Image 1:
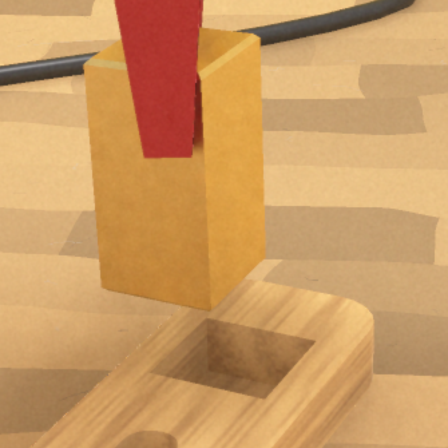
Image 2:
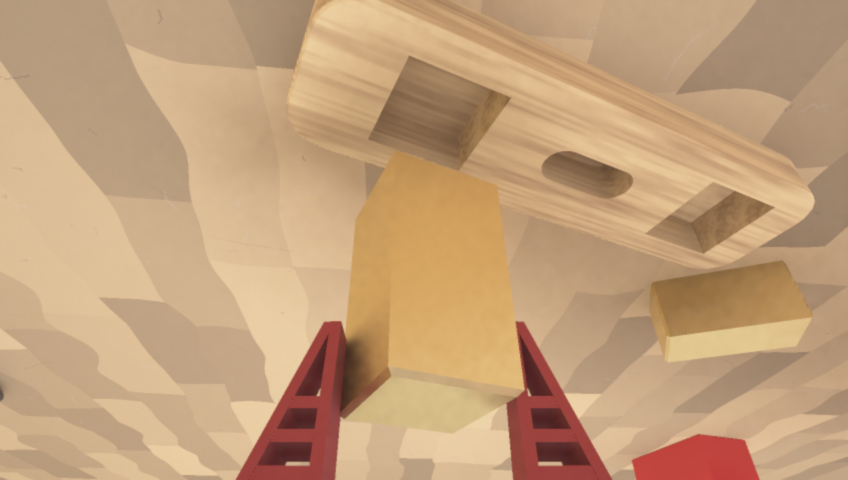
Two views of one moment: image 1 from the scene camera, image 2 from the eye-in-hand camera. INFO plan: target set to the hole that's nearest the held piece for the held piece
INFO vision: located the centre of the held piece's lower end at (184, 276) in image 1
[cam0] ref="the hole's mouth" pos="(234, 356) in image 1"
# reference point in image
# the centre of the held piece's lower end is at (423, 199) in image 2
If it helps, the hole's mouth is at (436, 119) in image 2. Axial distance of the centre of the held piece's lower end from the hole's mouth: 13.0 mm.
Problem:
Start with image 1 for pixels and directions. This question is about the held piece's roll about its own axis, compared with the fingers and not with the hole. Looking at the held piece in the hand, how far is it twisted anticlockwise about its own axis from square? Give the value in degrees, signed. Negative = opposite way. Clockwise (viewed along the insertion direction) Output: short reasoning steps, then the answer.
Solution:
Across its tip, its midline runs from (136, 266) to (234, 286)
Square in the fingers, that would run from (129, 277) to (240, 275)
So it's rolled about 26° clockwise
Answer: -26

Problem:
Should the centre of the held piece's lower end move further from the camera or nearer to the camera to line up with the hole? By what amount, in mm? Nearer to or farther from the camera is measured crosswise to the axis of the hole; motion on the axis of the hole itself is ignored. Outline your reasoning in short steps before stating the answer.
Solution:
Image 1: tip at (184, 276), hole at (234, 356)
Image 2: tip at (423, 199), hole at (436, 119)
Let g be the gap along the axis, d the offset away from image 1's camera, and s the offset to the right in image 1
s ≈ -7.3 mm
In image 1 it looks 12.6 mm out along the axis: 0.87 g + 0.49 d + 0.01 s = 12.6
In image 2 it looks -2.8 mm across the axis (right is positive): -1.0 d = -2.8
Solving: g = 13.0 mm, d = 2.8 mm
Answer: Nearer, 2.8 mm
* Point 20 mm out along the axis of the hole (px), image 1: (231, 242)
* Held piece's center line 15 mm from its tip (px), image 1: (180, 188)
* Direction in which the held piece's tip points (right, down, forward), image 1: [0.05, 0.88, 0.47]
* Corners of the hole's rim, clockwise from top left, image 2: (409, 55), (511, 97), (458, 170), (367, 139)
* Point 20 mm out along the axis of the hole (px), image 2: (439, 200)
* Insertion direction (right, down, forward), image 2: [0.00, -0.79, 0.61]
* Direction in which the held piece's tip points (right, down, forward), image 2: [-0.01, -0.80, 0.60]
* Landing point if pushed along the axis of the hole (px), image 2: (423, 149)
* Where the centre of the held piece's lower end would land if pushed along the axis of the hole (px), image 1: (187, 349)
